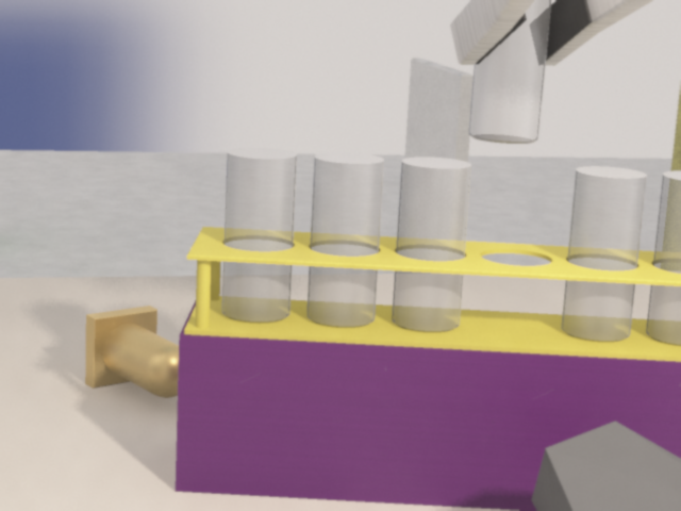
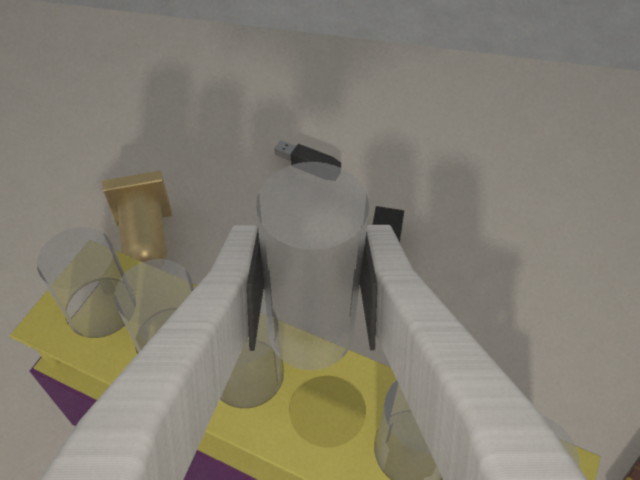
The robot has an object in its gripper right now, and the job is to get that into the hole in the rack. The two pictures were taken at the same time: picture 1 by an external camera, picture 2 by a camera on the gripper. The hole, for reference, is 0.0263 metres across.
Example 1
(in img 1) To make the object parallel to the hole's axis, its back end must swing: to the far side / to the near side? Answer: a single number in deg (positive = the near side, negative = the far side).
0
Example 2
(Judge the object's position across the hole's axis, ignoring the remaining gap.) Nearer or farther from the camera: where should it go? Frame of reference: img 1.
nearer
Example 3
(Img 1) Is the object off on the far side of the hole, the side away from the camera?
Yes
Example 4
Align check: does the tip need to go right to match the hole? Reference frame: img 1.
Yes
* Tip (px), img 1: [503, 138]
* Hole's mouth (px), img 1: [516, 257]
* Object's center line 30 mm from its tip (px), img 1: [510, 54]
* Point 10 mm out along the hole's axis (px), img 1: [518, 230]
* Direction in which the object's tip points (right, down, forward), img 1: [-0.06, 0.97, 0.22]
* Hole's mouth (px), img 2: [327, 409]
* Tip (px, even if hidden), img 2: [311, 332]
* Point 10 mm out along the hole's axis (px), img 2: [328, 397]
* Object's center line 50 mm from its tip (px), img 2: [312, 230]
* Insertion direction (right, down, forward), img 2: [-0.01, 0.59, 0.81]
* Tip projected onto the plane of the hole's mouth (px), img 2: [311, 390]
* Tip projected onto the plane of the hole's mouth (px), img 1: [493, 253]
